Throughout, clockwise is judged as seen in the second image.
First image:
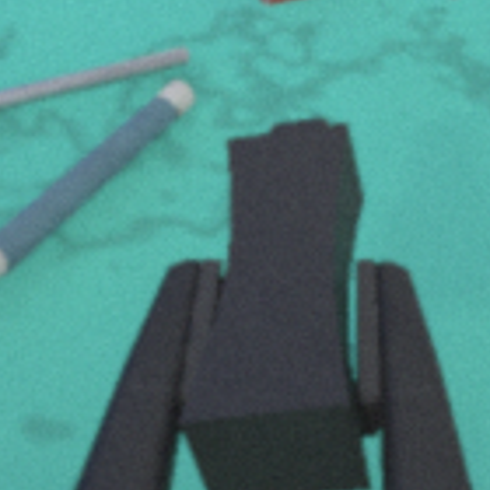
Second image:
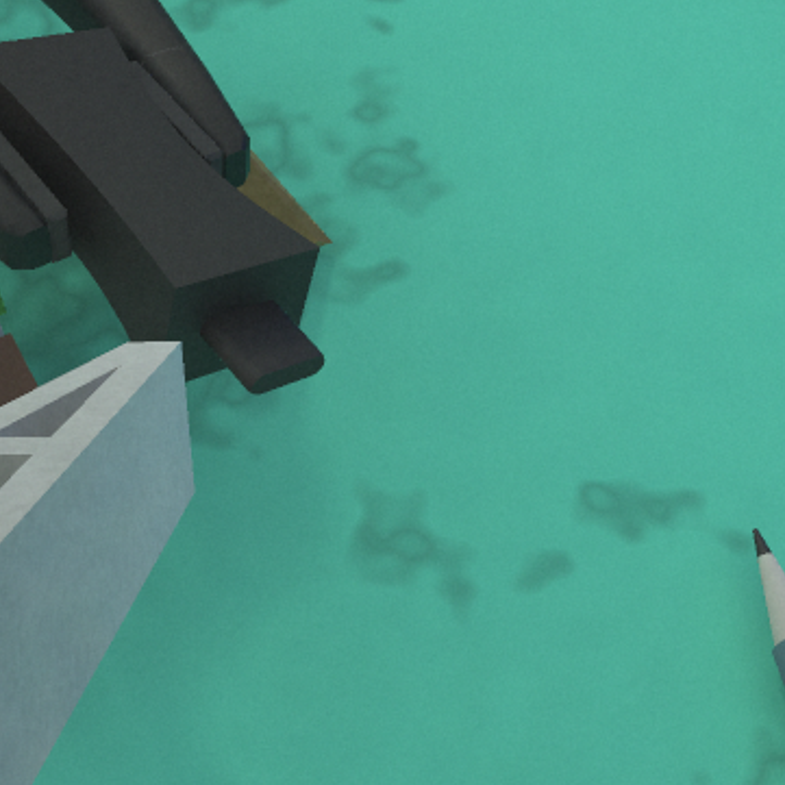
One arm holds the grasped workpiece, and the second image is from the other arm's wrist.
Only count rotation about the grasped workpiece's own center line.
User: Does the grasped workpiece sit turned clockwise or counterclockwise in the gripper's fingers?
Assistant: Clockwise
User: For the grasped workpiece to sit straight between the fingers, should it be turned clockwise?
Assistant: No
